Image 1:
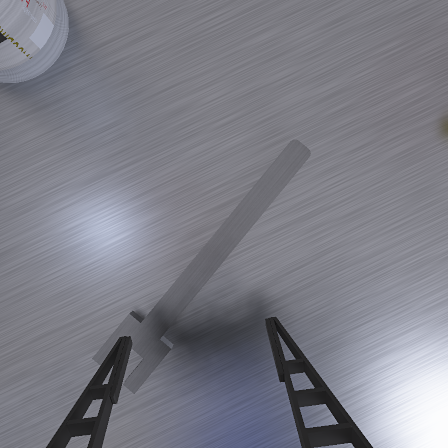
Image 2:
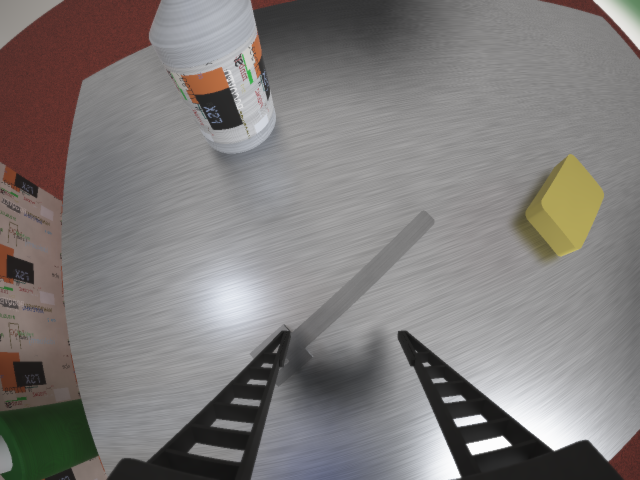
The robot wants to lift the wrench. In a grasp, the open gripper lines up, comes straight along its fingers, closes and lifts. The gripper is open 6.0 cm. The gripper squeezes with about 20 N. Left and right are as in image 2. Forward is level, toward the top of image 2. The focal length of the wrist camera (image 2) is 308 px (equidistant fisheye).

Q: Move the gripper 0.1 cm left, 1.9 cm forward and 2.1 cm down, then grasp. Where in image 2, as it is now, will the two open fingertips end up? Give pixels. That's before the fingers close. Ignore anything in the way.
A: [293, 303] and [387, 304]

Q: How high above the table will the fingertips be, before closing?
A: 1.8 cm

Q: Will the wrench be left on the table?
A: Yes

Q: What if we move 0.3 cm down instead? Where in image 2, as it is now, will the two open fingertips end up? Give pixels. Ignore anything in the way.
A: [291, 334] and [396, 334]
